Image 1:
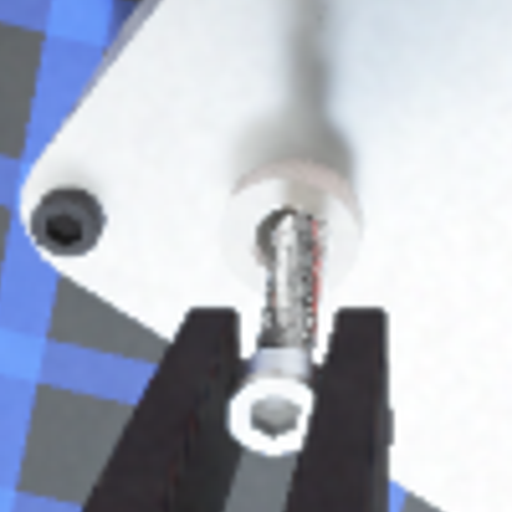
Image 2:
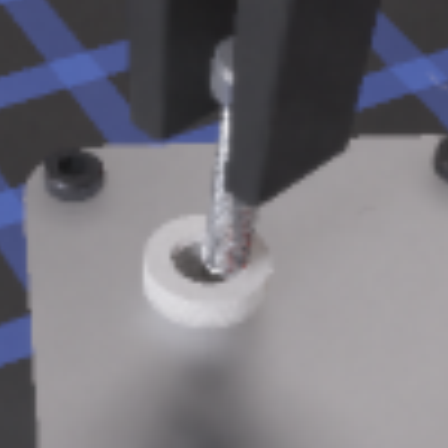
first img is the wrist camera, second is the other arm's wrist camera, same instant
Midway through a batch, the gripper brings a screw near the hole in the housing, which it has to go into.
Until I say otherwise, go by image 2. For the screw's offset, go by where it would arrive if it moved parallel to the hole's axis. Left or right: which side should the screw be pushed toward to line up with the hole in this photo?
left
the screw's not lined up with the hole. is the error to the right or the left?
to the right
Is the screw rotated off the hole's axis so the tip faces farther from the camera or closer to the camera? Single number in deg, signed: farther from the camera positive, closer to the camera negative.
3
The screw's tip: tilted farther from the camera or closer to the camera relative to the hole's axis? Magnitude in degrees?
3° farther
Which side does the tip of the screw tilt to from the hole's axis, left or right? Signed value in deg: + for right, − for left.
-4
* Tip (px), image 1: (303, 234)
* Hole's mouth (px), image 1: (288, 241)
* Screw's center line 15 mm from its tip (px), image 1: (287, 335)
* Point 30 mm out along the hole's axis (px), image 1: (213, 469)
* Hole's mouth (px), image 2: (207, 257)
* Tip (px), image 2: (225, 258)
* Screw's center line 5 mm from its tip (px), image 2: (231, 222)
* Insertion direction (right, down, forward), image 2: [-0.05, 0.58, 0.82]
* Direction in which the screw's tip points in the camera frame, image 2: [-0.11, 0.52, 0.85]
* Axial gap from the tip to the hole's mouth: 0.0 cm
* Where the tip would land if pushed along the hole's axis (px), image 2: (224, 260)
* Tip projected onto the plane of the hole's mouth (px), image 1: (304, 232)
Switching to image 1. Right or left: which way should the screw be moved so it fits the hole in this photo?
left
